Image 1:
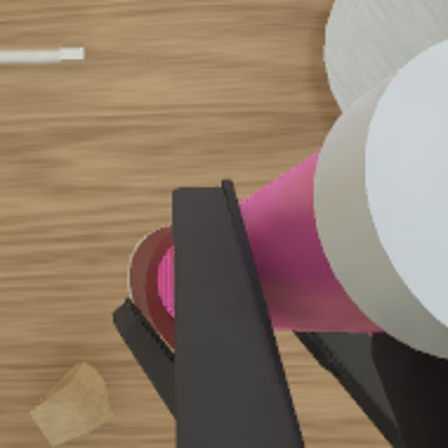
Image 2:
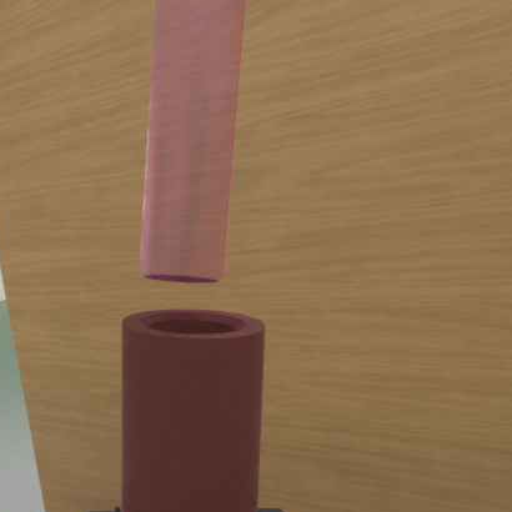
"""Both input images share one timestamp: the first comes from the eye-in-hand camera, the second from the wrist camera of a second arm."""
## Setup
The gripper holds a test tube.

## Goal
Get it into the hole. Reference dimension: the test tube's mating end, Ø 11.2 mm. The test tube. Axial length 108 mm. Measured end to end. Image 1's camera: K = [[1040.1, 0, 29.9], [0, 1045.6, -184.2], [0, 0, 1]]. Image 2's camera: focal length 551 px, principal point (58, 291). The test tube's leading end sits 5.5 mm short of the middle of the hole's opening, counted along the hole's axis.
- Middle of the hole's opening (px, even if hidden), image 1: (211, 290)
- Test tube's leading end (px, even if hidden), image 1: (198, 282)
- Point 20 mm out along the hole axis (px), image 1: (231, 297)
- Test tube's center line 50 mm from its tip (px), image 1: (267, 262)
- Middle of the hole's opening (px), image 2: (191, 322)
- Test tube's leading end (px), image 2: (180, 278)
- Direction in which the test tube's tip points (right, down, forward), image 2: [-0.04, 0.99, 0.12]
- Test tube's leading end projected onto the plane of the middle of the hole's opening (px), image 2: (179, 318)
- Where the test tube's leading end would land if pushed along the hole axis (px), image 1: (193, 281)
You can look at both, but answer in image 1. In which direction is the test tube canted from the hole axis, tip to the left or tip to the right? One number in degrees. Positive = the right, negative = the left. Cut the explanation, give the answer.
-1
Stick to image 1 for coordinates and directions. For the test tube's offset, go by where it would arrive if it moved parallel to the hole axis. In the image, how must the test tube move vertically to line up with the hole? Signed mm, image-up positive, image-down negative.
-1.2 mm
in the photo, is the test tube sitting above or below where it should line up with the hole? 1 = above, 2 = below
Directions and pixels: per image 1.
1
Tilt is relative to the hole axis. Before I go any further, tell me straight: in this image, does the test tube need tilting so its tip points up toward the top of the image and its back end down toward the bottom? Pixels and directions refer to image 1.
Yes
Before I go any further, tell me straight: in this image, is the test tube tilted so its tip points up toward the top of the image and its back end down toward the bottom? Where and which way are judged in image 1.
No
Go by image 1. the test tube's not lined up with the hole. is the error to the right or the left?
to the left
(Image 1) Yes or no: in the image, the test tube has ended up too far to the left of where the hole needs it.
Yes
